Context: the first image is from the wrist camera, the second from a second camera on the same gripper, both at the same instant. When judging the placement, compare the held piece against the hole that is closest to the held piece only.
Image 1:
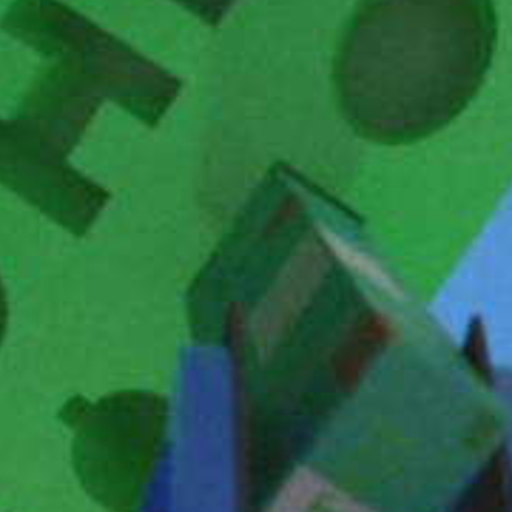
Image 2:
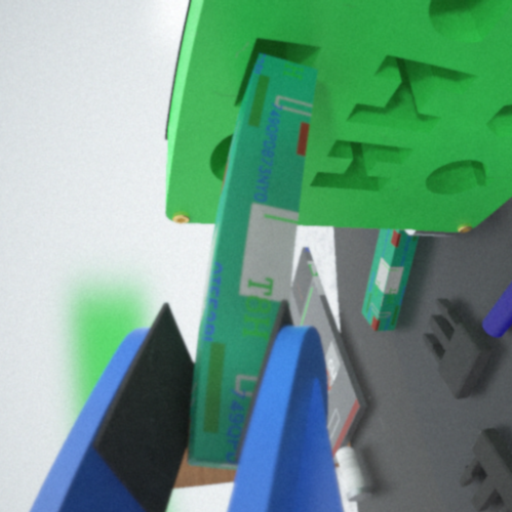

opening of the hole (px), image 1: [273, 258]
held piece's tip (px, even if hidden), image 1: [271, 262]
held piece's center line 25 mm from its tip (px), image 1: [293, 310]
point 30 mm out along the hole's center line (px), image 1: [253, 291]
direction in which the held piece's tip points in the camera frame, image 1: [0.11, -0.30, 0.95]
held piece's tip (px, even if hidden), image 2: [275, 91]
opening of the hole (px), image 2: [275, 77]
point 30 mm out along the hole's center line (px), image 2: [283, 184]
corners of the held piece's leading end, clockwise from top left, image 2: [262, 54], [314, 68], [288, 123], [241, 112]
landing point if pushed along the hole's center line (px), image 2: [274, 78]
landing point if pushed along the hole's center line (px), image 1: [273, 258]

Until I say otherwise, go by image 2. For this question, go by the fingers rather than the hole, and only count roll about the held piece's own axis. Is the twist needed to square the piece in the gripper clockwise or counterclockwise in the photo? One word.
counterclockwise

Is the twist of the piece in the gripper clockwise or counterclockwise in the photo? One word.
clockwise

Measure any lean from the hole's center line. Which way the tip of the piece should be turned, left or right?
It should be turned to the left.

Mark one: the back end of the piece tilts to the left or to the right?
left

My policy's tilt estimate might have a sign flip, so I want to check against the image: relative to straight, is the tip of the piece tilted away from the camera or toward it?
The tip is tilted away from the camera.

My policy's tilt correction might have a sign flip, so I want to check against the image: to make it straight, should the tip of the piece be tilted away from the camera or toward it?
The tip should be tilted toward the camera.

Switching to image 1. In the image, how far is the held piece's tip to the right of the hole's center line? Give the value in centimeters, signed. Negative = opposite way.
0.0
